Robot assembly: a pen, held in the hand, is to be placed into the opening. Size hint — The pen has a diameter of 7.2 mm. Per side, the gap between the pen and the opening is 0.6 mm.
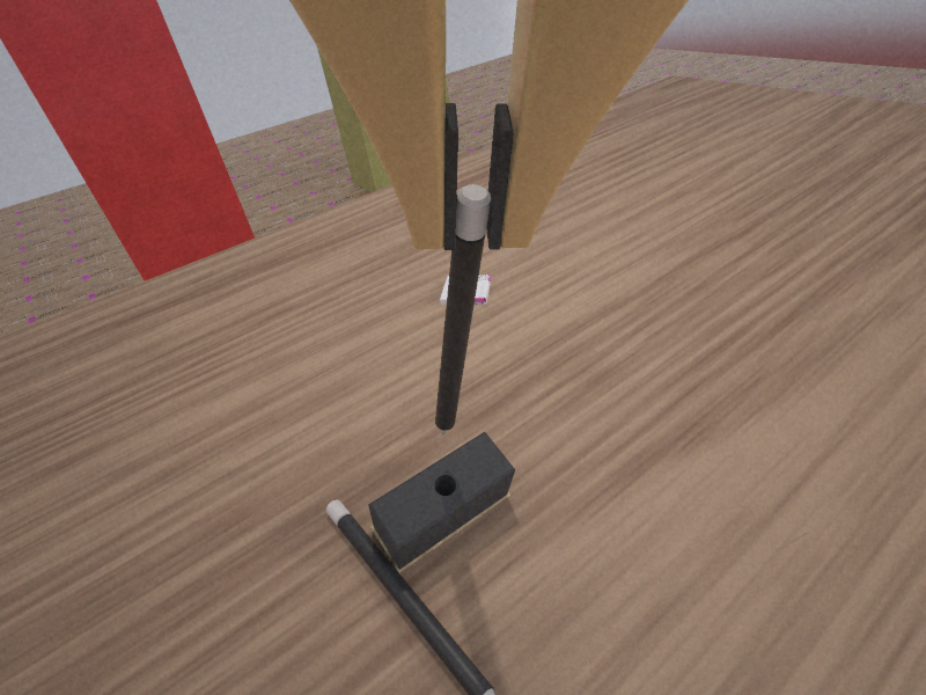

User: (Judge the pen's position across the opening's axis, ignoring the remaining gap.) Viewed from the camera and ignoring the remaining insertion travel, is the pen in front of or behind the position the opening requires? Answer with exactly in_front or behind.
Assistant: behind
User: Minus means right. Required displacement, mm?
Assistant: -1.9 mm
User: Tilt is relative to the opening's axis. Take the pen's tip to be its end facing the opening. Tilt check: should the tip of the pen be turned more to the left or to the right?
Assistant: right
